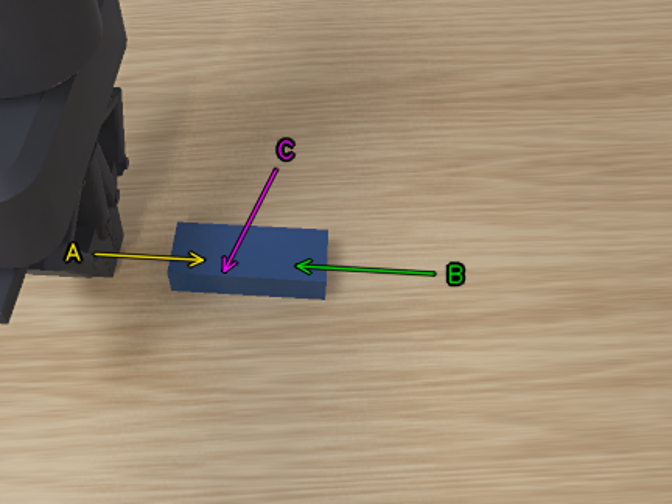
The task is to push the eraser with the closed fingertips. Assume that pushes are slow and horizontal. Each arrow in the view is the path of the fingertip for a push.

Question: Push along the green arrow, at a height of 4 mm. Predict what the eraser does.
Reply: It slides along with almost no turn.
